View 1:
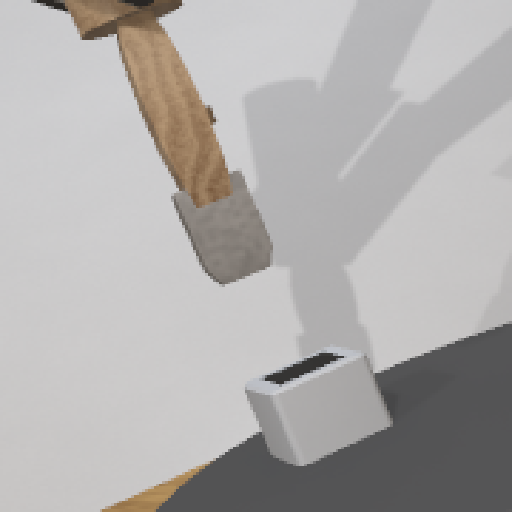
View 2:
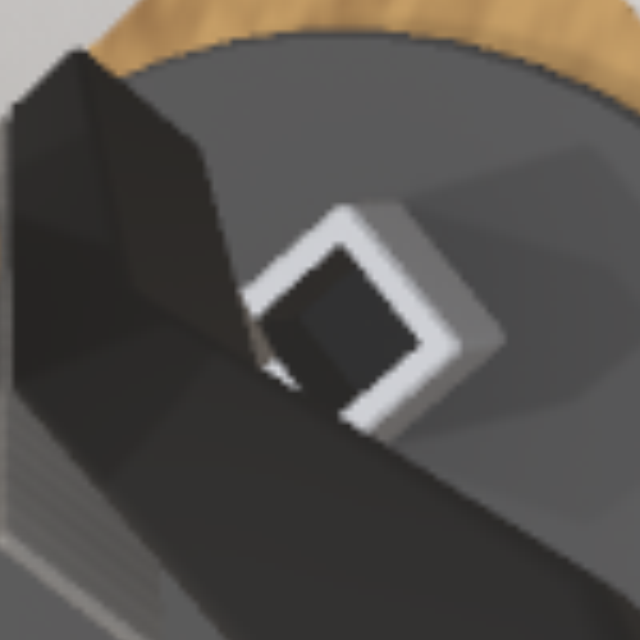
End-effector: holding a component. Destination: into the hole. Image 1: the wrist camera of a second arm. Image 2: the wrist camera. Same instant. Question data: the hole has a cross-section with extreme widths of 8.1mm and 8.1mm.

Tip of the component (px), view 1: [246, 276]
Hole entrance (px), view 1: [302, 367]
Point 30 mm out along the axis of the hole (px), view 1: [206, 127]
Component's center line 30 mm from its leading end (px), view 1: [136, 29]
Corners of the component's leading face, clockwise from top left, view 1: [221, 285], [266, 268], [270, 266], [224, 285]
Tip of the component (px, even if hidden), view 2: [203, 335]
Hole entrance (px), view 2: [334, 333]
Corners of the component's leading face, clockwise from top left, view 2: [146, 318], [220, 274], [262, 352], [187, 396]
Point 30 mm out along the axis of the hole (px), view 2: [145, 364]
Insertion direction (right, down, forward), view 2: [0.46, 0.00, 0.89]
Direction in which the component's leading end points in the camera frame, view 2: [0.37, 0.08, 0.92]
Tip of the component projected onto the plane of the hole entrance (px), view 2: [281, 323]
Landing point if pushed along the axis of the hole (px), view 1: [287, 378]
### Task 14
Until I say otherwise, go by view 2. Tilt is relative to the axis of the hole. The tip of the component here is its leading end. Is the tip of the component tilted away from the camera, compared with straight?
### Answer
Yes
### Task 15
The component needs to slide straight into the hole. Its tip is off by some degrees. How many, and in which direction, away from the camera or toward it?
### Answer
6 degrees, away from the camera.
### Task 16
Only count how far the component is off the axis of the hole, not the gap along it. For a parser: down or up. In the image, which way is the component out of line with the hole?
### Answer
up
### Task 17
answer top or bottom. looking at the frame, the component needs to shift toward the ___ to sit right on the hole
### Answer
bottom
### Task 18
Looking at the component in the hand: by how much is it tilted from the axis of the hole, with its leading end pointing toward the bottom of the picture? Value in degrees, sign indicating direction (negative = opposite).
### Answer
+4
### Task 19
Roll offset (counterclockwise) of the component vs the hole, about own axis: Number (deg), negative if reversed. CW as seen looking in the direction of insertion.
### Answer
-9
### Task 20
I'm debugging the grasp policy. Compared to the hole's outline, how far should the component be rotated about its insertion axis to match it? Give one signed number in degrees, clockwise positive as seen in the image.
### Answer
-9°
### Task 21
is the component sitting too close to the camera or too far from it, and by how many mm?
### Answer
too far from the camera, 3 mm
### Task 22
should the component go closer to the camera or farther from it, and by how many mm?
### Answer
closer to the camera, 3 mm
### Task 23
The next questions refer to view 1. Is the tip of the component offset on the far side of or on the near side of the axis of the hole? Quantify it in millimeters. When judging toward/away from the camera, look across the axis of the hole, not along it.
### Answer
Near side, 3 mm
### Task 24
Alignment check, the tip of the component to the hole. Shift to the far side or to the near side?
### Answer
Far side
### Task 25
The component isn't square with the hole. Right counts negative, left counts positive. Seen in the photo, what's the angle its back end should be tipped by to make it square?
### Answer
-2°
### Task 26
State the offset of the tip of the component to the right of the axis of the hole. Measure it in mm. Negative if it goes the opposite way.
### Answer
-2
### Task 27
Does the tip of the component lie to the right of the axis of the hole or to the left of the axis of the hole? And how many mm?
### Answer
Left, 2 mm
